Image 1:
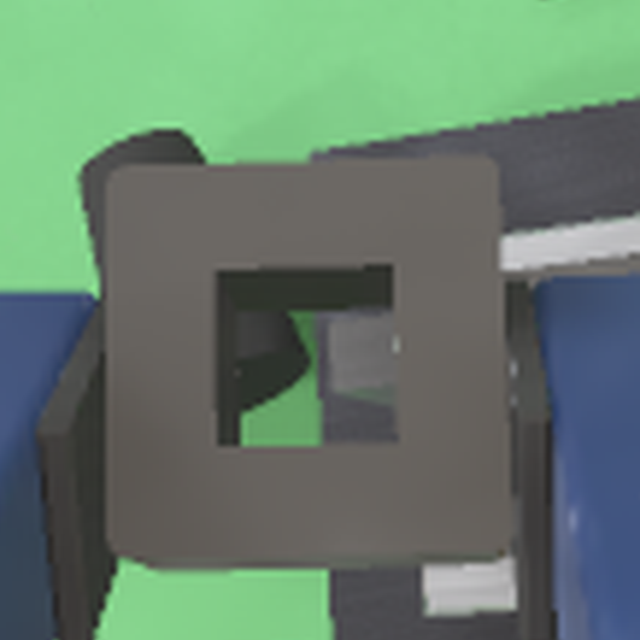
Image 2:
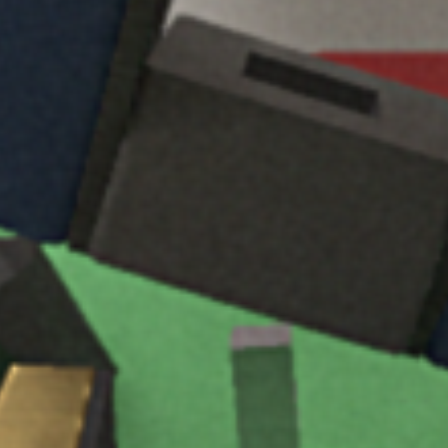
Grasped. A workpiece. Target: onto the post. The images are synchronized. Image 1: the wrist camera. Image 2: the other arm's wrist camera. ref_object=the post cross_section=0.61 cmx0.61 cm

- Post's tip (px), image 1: (362, 353)
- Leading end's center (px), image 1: (320, 389)
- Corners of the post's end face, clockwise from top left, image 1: (328, 322), (392, 314), (396, 384), (331, 391)
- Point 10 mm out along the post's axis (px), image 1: (312, 337)
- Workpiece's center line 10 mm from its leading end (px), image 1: (312, 372)
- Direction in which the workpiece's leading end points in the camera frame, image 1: [-0.01, 0.32, 0.95]
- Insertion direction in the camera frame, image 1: [0.36, 0.28, 0.89]
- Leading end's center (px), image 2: (253, 262)
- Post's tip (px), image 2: (261, 335)
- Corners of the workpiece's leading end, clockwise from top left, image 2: (126, 176), (395, 261), (405, 360), (84, 260)
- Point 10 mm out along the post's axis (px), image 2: (253, 240)
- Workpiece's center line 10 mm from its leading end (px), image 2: (285, 166)
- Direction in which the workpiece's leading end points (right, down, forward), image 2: [-0.31, 0.94, 0.12]
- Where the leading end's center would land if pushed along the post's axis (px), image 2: (261, 350)
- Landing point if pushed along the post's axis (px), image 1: (365, 401)
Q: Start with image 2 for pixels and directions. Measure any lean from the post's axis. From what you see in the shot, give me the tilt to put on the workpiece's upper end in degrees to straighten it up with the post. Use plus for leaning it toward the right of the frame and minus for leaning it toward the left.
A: -22°
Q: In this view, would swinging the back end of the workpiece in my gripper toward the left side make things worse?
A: No
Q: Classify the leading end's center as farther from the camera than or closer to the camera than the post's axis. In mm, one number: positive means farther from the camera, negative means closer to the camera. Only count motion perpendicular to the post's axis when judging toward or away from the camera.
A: -4.2
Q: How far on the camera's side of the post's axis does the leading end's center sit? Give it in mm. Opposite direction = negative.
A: 4.2
